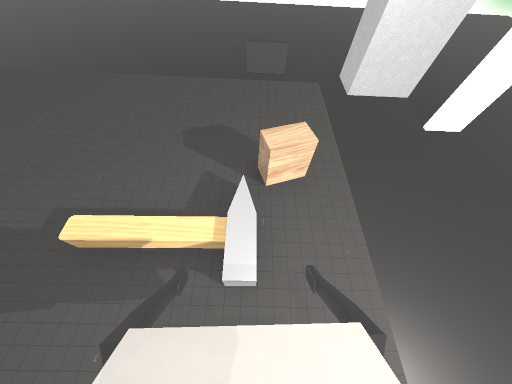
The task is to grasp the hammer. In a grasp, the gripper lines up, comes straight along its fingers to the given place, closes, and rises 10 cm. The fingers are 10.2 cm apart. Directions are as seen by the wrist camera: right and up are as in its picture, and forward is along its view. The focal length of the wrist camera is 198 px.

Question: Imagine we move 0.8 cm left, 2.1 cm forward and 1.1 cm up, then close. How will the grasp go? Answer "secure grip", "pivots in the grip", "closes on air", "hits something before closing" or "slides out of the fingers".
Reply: secure grip

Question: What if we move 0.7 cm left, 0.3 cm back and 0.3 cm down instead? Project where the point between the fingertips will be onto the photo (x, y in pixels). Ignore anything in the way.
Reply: [239, 276]
